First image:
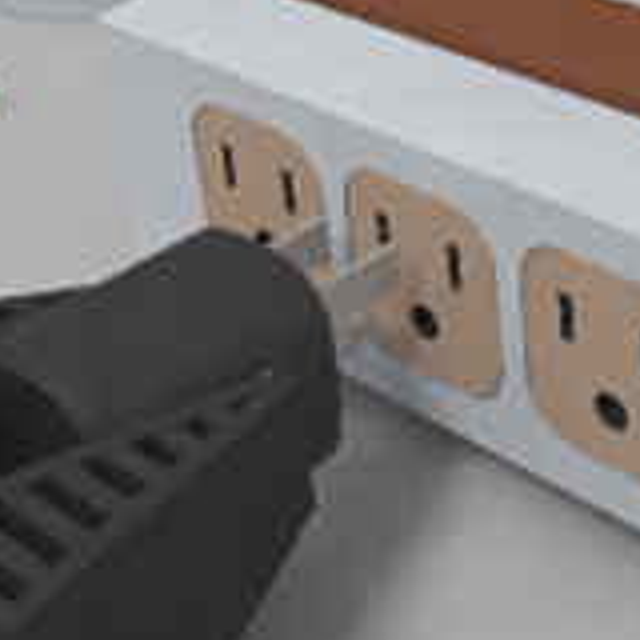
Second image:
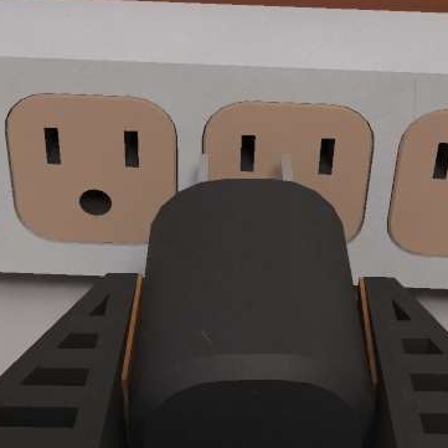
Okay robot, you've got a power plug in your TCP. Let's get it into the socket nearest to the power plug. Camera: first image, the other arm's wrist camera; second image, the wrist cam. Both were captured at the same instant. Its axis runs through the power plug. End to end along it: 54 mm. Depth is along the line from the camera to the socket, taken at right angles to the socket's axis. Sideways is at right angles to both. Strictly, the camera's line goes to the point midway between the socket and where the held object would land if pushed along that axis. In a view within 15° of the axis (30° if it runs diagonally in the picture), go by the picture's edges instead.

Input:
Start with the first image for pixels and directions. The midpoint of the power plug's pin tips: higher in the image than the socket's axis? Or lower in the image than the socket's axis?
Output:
Higher

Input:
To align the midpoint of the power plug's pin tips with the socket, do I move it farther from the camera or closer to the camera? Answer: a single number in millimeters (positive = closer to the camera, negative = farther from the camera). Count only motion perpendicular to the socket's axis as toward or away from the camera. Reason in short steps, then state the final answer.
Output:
The first image: leading end at (365, 284), socket at (421, 284)
The second image: leading end at (244, 196), socket at (285, 181)
Let g be the gap along the axis, d the offset away from the first image's camera, and s the offset downward in the first image
s ≈ -3.9 mm
In the first image it looks 6.3 mm out along the axis: 0.82 g + 0.57 d + 0.01 s = 6.3
In the second image it looks -6.6 mm across the axis (right is positive): -0.82 d + 0.58 s = -6.6
Solving: g = 4.1 mm, d = 5.3 mm
Answer: +5.3

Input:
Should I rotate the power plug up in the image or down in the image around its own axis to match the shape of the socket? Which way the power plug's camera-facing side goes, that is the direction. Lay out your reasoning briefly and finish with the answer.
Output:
Across its leading end, its midline runs from (359, 229) to (370, 337)
Matched to the socket, that would run from (360, 230) to (369, 336)
So it's rolled about 2° up in the image
Answer: Down

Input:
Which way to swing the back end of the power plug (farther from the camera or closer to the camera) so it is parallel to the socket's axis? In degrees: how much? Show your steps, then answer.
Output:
Leading end at (365, 284)
30 mm back along its center line: (196, 384)
If it were straight, that would be at (192, 388)
The difference has a component of 5.0 px closer to the camera
At about 3.79 px/mm, that's 5.0 / 3.79 = 1.3 mm
Its back end leans asin(1.3 / 30) = 2° that way, so its leading end points farther from the camera
Answer: 2 deg farther
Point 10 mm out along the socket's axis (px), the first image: (366, 318)
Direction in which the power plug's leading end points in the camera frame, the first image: [0.73, -0.39, 0.56]
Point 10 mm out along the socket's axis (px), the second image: (286, 218)
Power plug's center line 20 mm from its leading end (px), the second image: (246, 275)
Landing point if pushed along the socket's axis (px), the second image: (244, 182)
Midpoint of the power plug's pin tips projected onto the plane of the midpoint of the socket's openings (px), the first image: (386, 271)
